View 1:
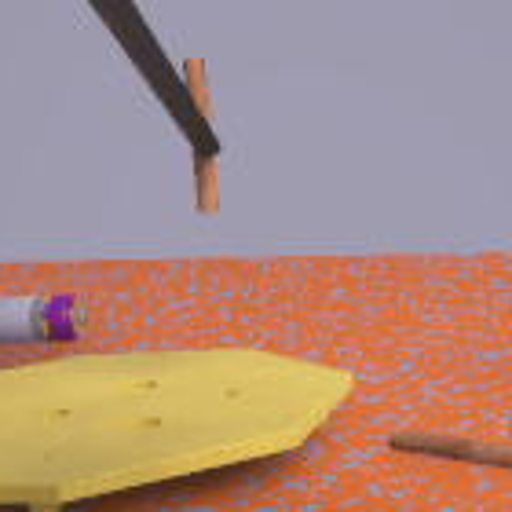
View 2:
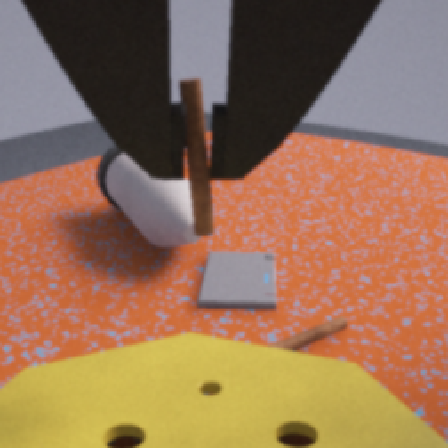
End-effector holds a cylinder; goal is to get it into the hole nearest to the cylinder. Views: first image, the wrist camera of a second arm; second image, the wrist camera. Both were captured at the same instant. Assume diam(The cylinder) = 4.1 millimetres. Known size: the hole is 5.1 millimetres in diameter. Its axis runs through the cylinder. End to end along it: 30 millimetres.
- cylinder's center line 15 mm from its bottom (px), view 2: (197, 157)
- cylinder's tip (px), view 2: (204, 232)
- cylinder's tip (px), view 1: (209, 213)
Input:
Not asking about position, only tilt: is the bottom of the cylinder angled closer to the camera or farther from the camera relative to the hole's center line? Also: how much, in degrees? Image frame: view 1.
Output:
4° closer
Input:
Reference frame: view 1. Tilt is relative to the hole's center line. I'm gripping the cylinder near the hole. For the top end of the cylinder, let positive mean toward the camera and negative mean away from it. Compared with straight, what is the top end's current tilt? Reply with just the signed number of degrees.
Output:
-4
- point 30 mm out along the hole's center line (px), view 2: (207, 260)
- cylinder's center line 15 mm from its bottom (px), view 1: (201, 135)
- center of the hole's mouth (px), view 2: (209, 388)
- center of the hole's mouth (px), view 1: (224, 393)
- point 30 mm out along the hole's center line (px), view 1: (208, 241)
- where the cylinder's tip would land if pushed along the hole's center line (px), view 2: (208, 386)
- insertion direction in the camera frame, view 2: [0.04, 0.87, 0.50]
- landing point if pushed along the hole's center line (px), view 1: (228, 392)
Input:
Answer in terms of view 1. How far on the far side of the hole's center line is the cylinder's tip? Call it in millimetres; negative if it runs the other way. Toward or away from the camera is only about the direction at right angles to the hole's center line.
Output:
0.5
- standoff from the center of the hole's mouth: 35.4 mm
